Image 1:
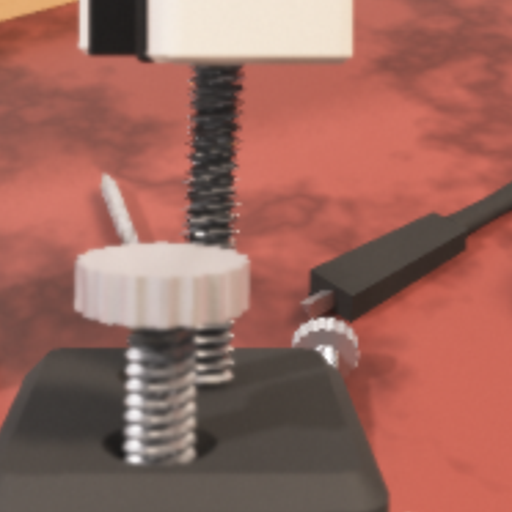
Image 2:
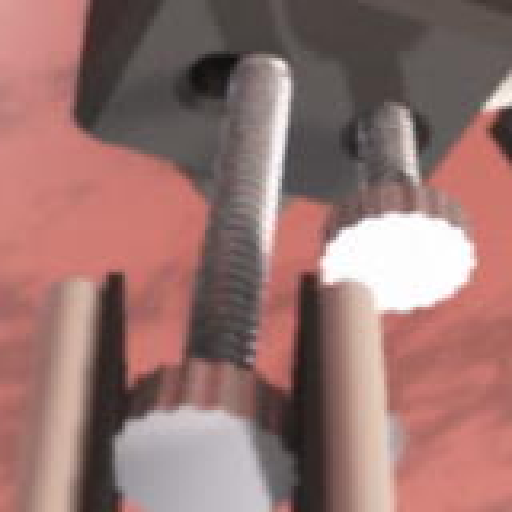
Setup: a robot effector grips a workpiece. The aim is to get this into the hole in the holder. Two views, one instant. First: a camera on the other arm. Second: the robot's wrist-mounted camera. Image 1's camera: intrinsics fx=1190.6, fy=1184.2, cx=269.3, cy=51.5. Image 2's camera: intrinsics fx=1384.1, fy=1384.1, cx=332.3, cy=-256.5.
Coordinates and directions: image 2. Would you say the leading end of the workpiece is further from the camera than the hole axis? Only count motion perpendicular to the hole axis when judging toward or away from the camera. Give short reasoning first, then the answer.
Image 2: leading end at x=262, y=75, hole at x=220, y=86
Image 1: leading end at x=202, y=378, hole at x=165, y=375
Let g be the gap along the axis, d the offset away from image 2's camera, and s the offset to the right in image 2
s ≈ 3.5 mm
In image 2 it looks -0.9 mm out along the axis: 0.74 g + 0.68 d - 0.01 s = -0.9
In image 1 it looks -0.3 mm out along the axis: 0.96 g - 0.11 d - 0.27 s = -0.3
Solving: g = 0.5 mm, d = -1.8 mm
Answer: No
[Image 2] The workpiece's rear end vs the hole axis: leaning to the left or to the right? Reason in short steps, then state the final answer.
Leading end at x=262, y=75
30 mm back along its center line: x=213, y=394
If it were straight, that would be at x=262, y=419
The difference has a component of 49.7 px to the left
At about 15.41 px/mm, that's 49.7 / 15.41 = 3.2 mm
Its rear end leans asin(3.2 / 30) = 6° that way, so its leading end points to the right
Answer: Left
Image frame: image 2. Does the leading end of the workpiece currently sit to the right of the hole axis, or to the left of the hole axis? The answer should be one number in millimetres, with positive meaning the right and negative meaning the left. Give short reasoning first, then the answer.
Leading end at x=262, y=75, hole at x=220, y=86
Gap along the axis ≈ 0.4 mm
Pushed straight in, it lands at x=262, y=71
Its miss has a component of 41.4 px to the right
Scale that way ≈ 11.91 px/mm
Offset = 41.4 / 11.91 = 3.5 mm
Answer: +3.5
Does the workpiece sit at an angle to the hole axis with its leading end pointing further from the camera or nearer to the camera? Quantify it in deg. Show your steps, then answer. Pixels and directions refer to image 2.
If it were straight, the workpiece would be seen about 47° from end-on
It's seen about 42° from end-on
Its rear end leans 47 - 42 = 5° nearer to the camera, so its leading end points further from the camera
Answer: Further, 5°
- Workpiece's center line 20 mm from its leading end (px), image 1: x=214, y=132
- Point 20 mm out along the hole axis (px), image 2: x=214, y=295
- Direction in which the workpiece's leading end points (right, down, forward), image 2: [0.06, -0.48, 0.88]
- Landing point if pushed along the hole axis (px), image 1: x=202, y=384
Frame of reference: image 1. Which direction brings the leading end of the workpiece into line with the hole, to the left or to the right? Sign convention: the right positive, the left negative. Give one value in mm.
-3.0
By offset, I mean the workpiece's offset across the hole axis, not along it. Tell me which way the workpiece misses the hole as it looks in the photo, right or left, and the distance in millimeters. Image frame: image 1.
Right, 3.0 millimeters
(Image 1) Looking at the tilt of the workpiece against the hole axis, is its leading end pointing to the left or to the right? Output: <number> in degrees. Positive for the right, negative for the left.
-2
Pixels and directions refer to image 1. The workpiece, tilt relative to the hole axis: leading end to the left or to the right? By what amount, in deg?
Left, 2°
